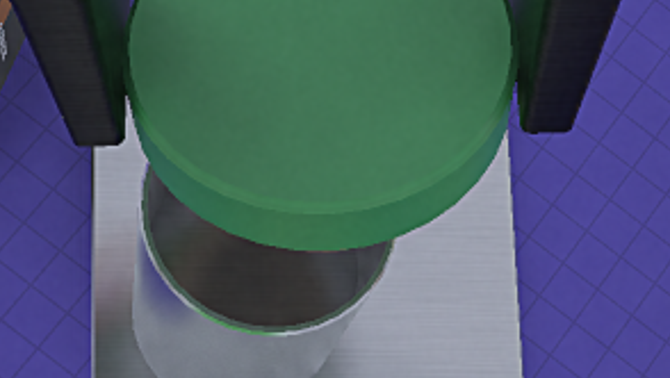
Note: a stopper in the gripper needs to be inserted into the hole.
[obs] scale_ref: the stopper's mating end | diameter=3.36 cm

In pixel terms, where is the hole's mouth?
(270, 208)
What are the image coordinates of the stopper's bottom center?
(323, 167)
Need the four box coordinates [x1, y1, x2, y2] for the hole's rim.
[148, 94, 389, 325]
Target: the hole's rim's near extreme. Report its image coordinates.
(228, 318)
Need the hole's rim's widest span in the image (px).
245 px
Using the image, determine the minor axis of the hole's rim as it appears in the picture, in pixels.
228 px
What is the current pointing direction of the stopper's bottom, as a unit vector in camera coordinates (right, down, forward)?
[0.02, 0.41, 0.91]
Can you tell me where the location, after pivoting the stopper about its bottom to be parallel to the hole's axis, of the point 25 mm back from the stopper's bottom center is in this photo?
(355, 91)
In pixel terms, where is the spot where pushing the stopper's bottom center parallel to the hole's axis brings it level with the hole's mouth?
(316, 184)
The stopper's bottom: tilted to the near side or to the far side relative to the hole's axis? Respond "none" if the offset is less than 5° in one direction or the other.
near side
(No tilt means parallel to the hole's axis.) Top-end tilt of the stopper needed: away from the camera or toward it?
The top end needs tilting 9° toward the camera.
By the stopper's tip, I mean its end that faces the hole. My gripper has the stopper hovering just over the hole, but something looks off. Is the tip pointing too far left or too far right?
Too far right.
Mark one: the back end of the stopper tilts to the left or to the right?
left
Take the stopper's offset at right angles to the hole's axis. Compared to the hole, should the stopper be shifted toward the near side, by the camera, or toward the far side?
Toward the near side, 5.8 mm.
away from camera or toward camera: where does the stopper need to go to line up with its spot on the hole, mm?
toward camera, 5.8 mm
